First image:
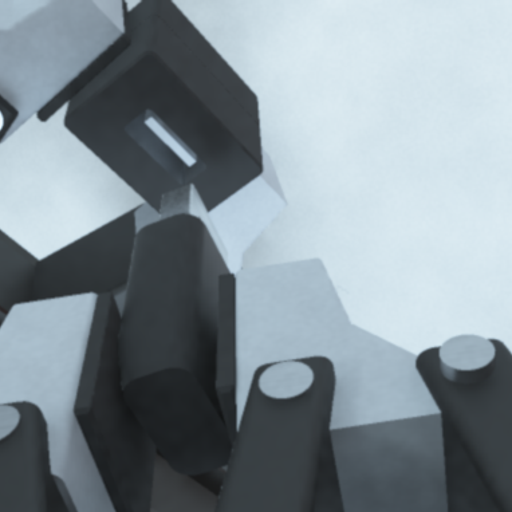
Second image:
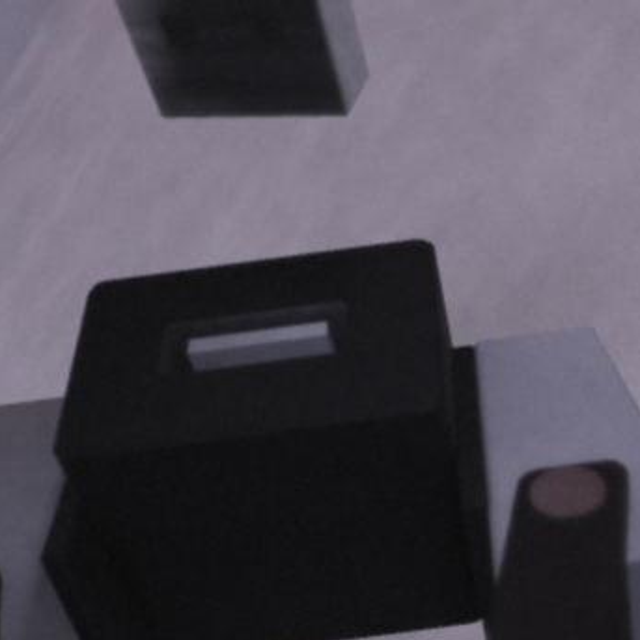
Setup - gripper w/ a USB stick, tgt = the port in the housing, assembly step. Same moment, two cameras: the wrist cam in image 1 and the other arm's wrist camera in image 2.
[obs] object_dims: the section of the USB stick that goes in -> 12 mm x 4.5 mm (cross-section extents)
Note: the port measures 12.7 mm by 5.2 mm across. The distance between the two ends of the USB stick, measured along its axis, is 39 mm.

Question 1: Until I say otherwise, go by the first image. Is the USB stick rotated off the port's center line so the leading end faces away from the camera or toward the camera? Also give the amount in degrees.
Away, 3°

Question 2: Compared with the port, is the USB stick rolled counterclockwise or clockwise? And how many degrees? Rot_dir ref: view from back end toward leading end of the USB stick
Clockwise, 17°

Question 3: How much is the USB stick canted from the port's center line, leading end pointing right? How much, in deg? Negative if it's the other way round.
1

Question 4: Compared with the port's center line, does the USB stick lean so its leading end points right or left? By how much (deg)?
Right, 1°

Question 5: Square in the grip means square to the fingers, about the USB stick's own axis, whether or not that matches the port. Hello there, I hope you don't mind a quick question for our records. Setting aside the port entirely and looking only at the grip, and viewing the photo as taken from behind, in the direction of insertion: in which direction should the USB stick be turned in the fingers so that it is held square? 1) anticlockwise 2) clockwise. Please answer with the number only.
2

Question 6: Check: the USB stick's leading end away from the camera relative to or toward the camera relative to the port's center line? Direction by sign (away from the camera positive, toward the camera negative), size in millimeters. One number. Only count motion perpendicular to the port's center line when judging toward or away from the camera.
1.9

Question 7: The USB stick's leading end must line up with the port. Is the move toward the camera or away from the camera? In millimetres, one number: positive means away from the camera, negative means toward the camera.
-1.9

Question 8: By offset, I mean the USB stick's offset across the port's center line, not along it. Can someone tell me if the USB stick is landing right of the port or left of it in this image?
It's landing right of it.

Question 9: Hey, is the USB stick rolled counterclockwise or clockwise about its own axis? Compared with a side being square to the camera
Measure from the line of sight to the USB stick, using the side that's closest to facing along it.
Counterclockwise
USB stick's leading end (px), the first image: [196, 224]
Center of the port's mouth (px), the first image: [166, 148]
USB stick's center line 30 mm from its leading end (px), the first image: [186, 365]
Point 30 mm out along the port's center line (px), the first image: [155, 269]
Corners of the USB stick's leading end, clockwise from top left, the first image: [161, 193], [192, 182], [228, 252], [199, 263]
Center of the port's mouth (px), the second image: [253, 337]
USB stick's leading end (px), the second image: [266, 99]
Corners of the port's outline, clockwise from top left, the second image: [165, 324], [346, 300], [346, 350], [157, 376]
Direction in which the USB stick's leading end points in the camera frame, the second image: [0.14, 0.69, 0.71]
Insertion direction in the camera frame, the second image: [0.10, 0.68, 0.73]
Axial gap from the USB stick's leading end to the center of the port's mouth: 16.5 mm
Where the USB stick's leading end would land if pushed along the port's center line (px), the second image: [324, 309]
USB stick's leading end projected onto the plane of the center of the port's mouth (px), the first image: [198, 162]

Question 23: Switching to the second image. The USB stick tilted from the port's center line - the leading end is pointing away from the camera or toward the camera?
Toward
